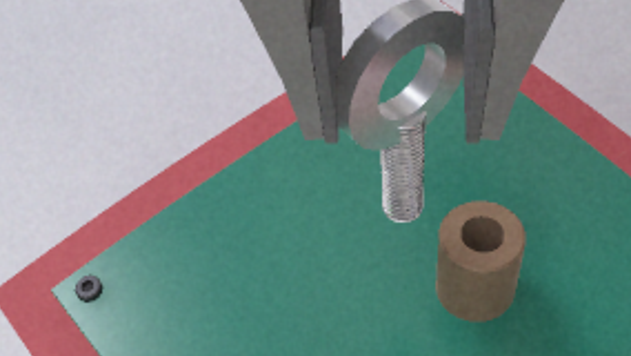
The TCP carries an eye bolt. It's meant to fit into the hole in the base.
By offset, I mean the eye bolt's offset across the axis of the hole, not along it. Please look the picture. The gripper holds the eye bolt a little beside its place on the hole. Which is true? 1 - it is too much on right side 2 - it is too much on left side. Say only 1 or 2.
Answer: 2
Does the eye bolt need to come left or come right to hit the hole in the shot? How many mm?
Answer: Right, 12 mm
